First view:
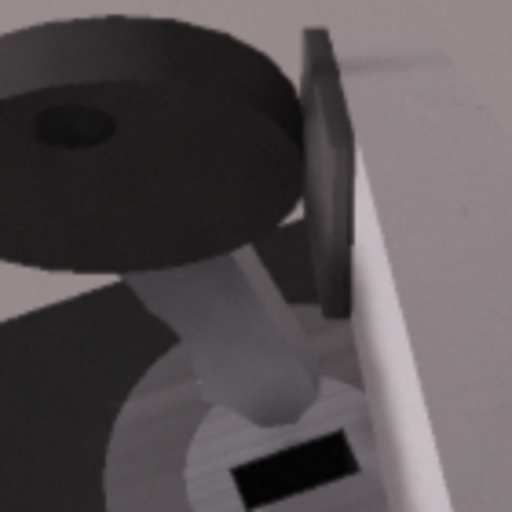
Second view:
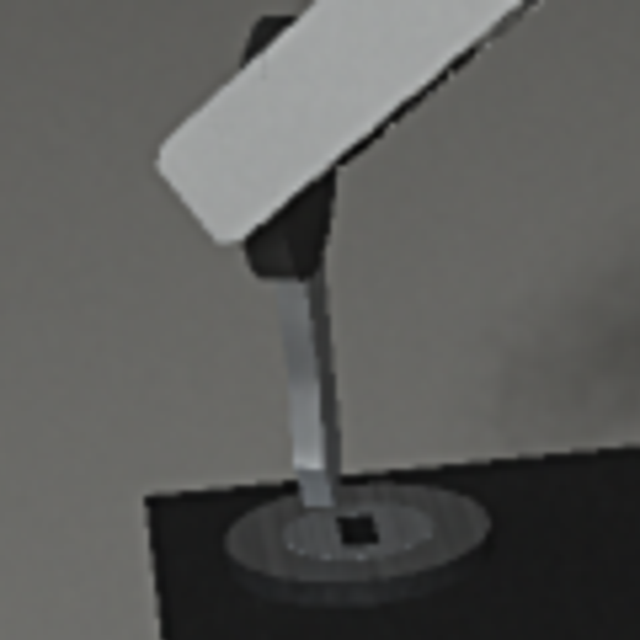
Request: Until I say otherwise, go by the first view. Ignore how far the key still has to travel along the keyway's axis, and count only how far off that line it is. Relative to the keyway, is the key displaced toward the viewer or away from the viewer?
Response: Away from the viewer
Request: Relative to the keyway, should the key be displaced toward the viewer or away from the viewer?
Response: Toward the viewer
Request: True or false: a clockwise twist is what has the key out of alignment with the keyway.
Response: True
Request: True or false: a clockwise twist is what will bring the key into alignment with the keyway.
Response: False
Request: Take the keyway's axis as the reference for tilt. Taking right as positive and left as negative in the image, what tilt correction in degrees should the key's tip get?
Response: -12°
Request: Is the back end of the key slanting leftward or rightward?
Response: It slants leftward.
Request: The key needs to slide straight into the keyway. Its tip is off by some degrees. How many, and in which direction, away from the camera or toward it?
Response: 3 degrees, away from the camera.
